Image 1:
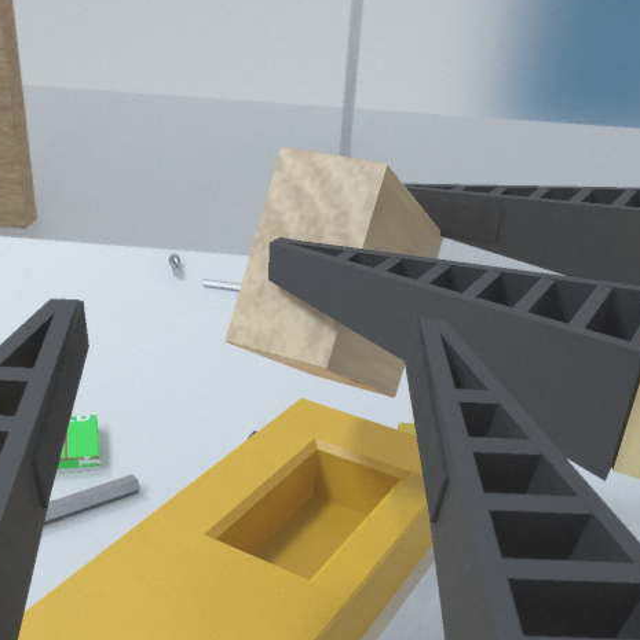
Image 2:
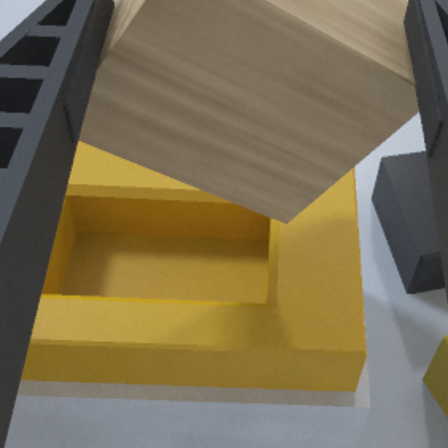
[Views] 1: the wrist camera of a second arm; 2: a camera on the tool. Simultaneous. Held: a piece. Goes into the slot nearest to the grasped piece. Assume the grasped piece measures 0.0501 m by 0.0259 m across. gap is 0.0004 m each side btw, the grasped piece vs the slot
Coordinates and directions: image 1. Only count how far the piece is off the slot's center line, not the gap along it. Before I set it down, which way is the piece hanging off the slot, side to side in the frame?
Left

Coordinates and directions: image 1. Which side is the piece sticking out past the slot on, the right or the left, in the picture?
left

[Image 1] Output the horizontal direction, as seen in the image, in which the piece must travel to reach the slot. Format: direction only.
right

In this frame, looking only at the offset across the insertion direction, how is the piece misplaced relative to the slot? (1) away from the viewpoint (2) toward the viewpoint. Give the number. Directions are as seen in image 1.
1

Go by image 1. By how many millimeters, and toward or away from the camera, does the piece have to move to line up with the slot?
8 mm toward the camera.

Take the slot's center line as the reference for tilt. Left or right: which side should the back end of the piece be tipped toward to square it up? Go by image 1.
Left

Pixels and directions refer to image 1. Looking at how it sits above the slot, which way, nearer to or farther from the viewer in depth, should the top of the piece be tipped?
Toward the viewer

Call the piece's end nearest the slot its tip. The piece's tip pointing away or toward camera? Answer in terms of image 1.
toward

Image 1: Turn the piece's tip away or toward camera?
away
